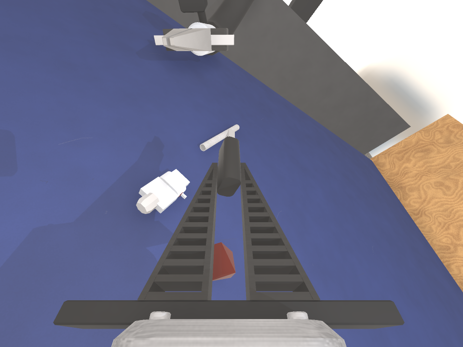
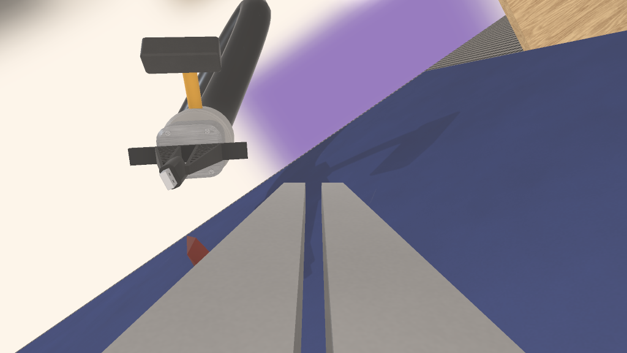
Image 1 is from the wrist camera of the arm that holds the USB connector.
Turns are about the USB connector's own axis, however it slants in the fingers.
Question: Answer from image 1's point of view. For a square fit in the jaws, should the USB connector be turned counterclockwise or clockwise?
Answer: counterclockwise
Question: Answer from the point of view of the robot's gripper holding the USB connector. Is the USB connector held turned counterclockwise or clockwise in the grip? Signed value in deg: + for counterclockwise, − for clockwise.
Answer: -21
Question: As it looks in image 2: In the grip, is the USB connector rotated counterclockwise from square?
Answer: yes
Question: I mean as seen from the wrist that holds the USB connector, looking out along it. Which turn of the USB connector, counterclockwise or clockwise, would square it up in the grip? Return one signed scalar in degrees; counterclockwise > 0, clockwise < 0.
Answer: 21
